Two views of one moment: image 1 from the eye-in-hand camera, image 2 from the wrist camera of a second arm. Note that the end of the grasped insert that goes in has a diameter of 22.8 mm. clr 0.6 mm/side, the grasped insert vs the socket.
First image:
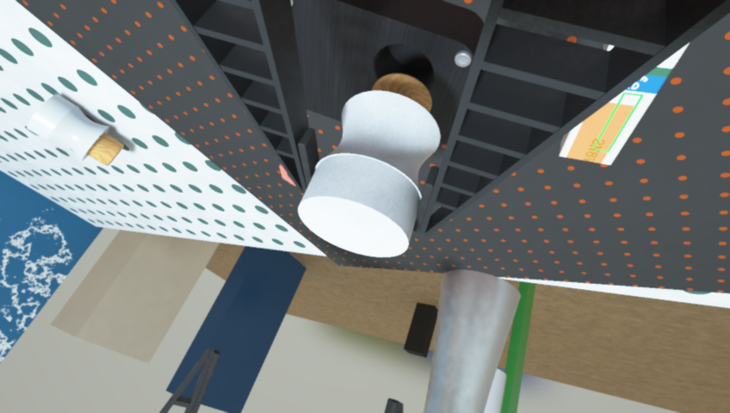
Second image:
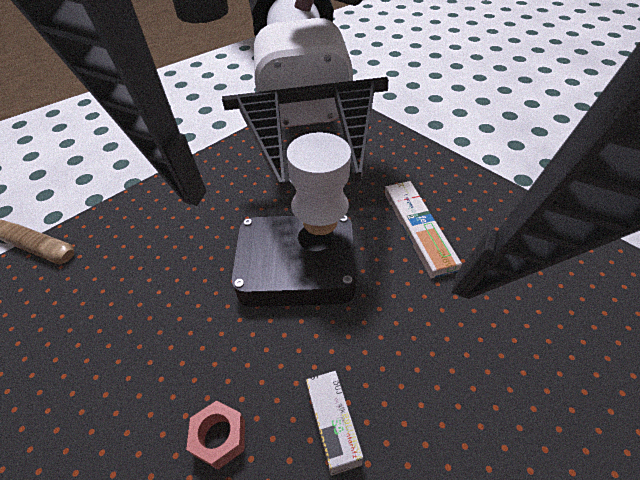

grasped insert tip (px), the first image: [402, 97]
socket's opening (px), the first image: [403, 71]
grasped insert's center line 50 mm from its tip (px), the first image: [359, 209]
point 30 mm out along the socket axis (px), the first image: [378, 128]
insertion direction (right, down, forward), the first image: [0.34, -0.82, 0.46]
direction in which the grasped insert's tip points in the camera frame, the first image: [0.31, -0.83, 0.47]
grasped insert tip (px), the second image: [320, 222]
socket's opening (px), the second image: [315, 236]
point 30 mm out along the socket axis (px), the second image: [313, 205]
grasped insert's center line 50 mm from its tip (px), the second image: [319, 162]
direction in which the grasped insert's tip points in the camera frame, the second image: [0.01, 0.64, 0.76]
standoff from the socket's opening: 13.2 mm
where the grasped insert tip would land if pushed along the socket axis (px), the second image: [321, 235]
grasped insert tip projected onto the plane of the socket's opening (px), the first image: [412, 73]

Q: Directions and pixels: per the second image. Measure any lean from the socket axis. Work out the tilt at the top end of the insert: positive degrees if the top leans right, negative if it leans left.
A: +2°

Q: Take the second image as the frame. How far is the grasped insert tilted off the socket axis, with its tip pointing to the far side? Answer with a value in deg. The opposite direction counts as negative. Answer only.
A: 0

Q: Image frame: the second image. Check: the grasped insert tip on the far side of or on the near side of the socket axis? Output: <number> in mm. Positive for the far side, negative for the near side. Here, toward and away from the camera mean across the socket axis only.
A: 0.5

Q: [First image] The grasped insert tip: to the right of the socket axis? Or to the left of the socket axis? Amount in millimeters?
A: right, 3.4 mm
